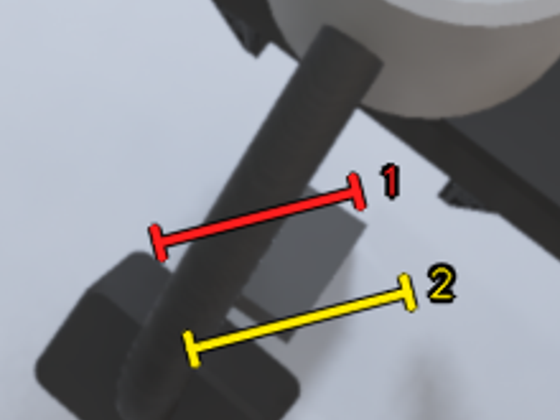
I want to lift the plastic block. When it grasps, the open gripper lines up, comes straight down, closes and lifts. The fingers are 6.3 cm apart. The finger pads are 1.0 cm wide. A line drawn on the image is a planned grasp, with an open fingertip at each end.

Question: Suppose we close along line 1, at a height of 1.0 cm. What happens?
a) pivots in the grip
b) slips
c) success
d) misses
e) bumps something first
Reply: b
